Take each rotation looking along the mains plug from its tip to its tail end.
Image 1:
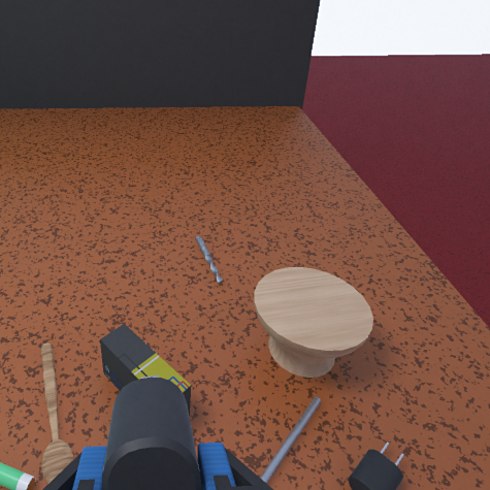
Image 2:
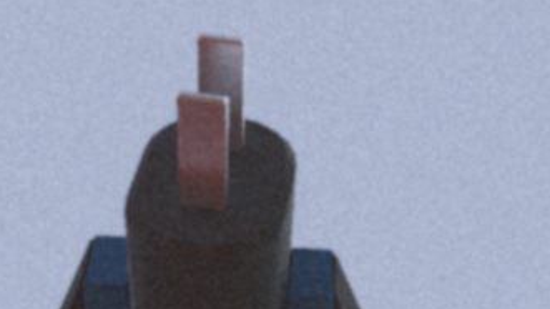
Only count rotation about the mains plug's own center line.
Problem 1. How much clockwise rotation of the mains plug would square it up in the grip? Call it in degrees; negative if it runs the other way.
-6
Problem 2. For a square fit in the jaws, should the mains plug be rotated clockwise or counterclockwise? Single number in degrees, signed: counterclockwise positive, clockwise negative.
6
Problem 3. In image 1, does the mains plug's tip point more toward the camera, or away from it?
Away
